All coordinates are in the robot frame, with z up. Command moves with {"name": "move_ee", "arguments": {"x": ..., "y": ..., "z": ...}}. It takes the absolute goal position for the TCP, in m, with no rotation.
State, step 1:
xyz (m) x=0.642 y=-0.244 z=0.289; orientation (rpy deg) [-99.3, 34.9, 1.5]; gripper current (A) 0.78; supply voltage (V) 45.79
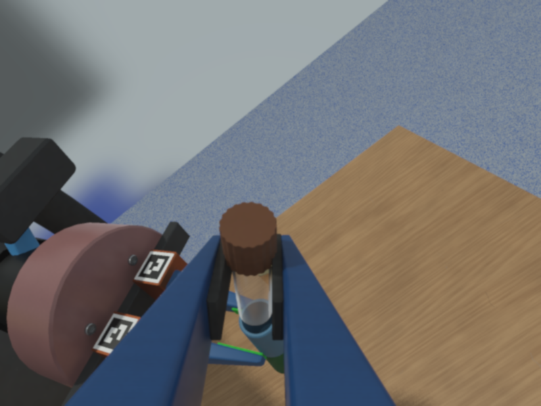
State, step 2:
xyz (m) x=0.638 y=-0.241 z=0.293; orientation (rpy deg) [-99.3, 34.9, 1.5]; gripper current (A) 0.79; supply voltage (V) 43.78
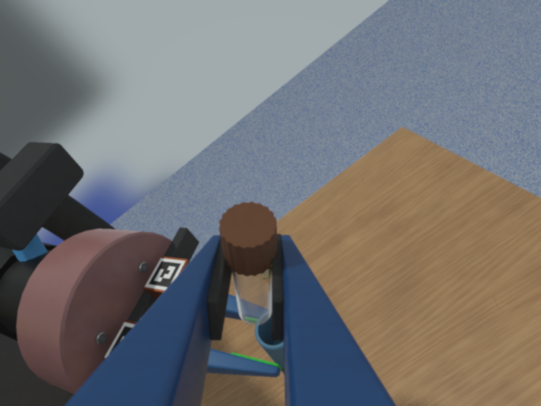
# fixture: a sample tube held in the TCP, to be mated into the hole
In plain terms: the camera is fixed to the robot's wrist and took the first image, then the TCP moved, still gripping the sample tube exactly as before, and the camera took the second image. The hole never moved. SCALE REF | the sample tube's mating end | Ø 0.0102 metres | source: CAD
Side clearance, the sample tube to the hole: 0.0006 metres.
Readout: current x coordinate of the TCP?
0.638 m
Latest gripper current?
0.79 A
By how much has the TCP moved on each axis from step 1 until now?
x=-0.004 y=0.003 z=0.004
